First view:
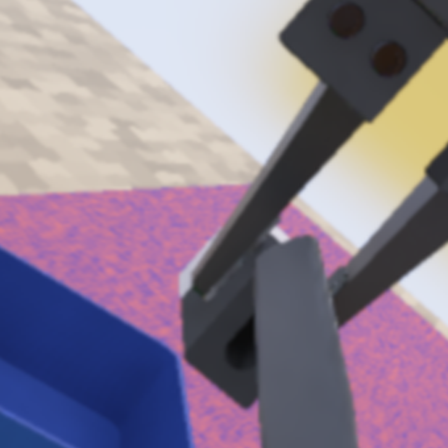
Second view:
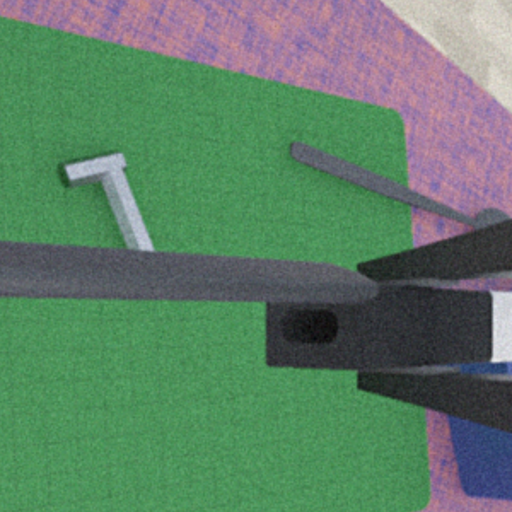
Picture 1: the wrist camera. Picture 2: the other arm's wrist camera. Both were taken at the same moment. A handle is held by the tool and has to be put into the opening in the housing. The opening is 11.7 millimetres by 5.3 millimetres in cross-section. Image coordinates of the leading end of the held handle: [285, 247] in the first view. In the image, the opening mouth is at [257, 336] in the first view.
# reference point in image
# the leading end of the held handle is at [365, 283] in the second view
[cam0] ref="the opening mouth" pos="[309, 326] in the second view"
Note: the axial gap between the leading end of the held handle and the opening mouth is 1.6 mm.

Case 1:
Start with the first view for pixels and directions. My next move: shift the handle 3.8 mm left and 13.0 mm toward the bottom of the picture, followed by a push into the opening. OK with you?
No. Tilt the handle's rear end 3° right and 4° toward the top of the picture, pivoting on its leading end. Roll it 24° counterclockwise, as seen from its rear end. Then make that move, and slide it straight in.
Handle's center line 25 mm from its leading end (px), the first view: [292, 301]
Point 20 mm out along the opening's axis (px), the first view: [268, 375]
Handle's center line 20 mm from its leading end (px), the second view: [242, 278]
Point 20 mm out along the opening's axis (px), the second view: [197, 326]
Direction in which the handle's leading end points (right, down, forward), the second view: [0.70, -0.01, 0.72]
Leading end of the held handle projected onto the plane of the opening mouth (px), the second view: [372, 284]
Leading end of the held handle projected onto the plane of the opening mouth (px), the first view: [284, 245]

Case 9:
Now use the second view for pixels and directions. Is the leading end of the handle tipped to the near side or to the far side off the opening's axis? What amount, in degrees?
Near side, 5°
